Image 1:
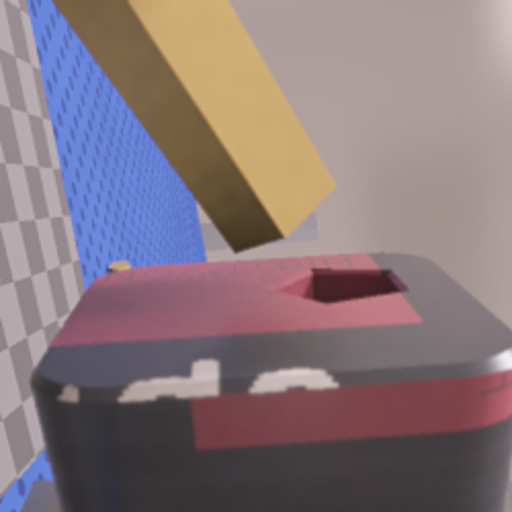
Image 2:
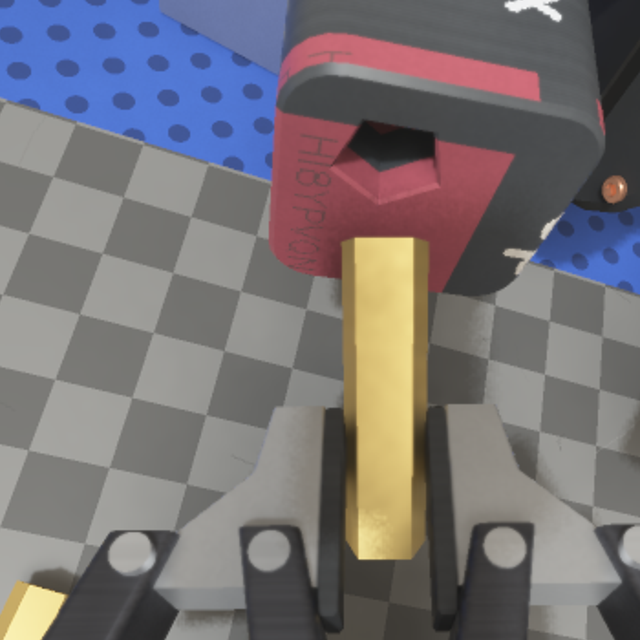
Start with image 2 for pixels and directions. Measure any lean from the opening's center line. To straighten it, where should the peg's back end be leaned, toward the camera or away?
It should be leaned toward the camera.
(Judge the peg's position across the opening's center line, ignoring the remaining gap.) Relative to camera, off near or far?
Far
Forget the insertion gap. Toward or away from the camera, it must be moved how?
Toward the camera
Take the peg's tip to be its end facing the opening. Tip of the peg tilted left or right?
Left
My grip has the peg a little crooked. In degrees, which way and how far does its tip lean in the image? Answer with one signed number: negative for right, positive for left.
2°
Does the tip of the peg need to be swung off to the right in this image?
Yes.
